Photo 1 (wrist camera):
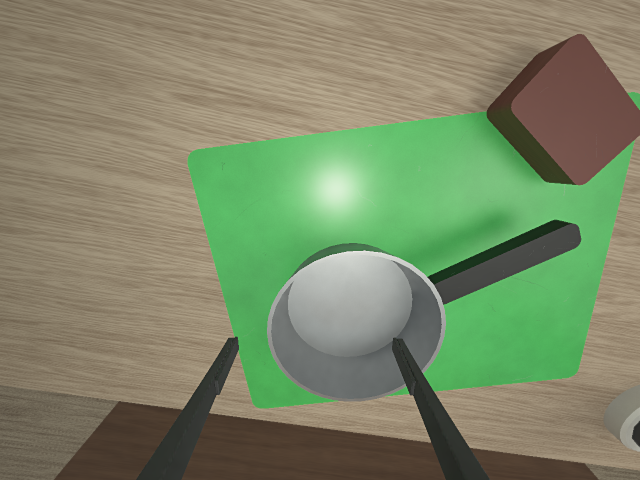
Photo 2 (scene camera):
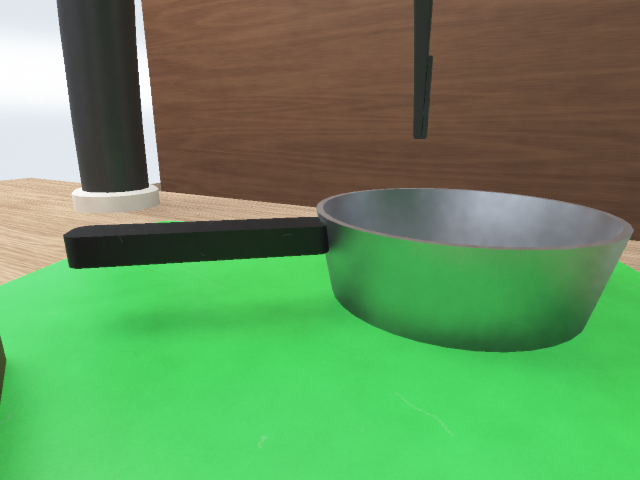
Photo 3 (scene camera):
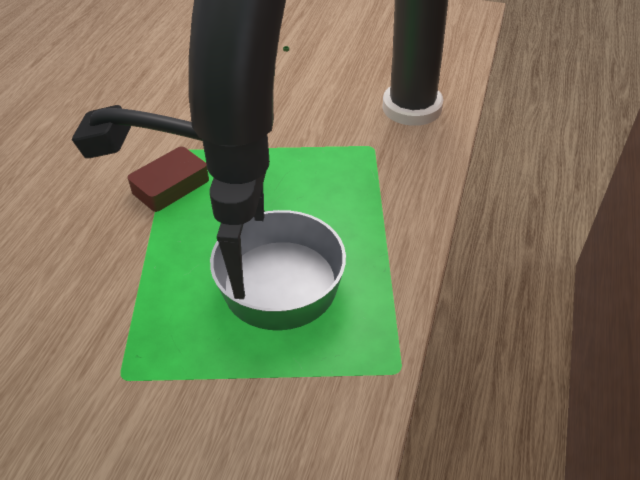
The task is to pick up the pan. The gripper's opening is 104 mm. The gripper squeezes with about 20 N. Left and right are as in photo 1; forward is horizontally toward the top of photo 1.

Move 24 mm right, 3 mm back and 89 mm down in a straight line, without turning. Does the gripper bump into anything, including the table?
Yes
